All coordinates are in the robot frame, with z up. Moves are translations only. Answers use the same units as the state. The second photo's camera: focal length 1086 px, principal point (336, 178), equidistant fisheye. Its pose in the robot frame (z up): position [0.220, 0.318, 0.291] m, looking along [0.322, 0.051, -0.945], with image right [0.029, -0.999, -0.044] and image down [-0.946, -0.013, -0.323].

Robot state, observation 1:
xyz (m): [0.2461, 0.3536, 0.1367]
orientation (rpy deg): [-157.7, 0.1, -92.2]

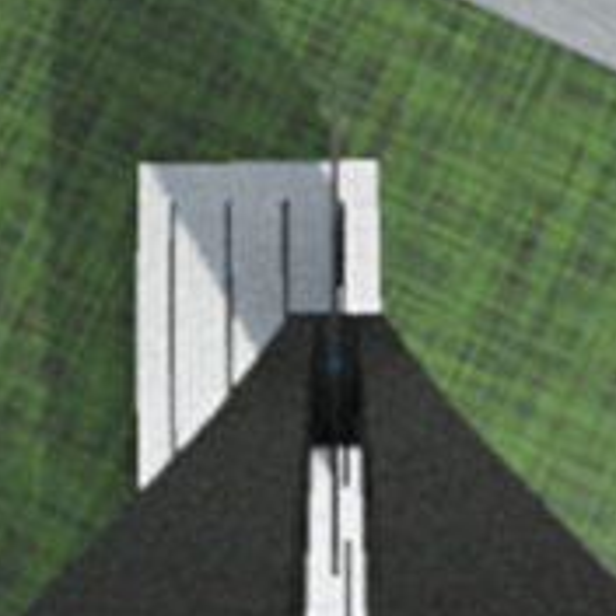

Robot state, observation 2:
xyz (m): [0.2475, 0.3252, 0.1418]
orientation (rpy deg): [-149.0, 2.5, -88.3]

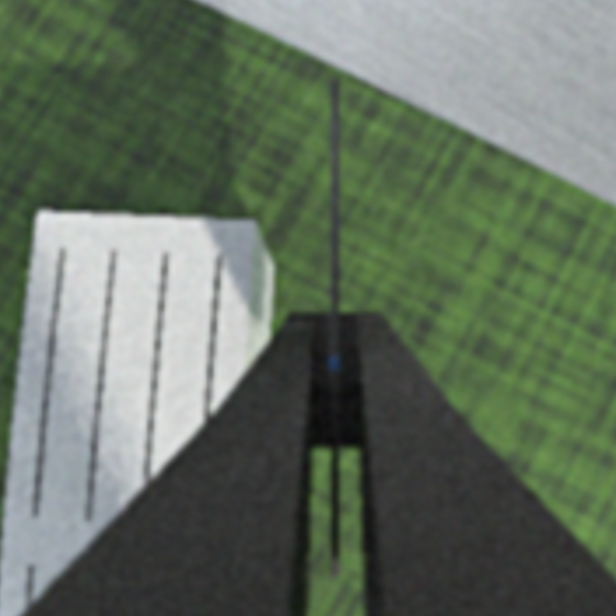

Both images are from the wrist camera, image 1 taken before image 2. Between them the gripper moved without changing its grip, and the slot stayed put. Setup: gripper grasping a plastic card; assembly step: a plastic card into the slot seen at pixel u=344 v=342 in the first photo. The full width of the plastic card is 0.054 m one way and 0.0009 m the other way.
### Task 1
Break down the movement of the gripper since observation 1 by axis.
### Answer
[0.0014, -0.0284, 0.0051]
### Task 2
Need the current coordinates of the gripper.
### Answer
[0.2475, 0.3252, 0.1418]
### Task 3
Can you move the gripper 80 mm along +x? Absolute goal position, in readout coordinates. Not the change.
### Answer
[0.3275, 0.3252, 0.1418]
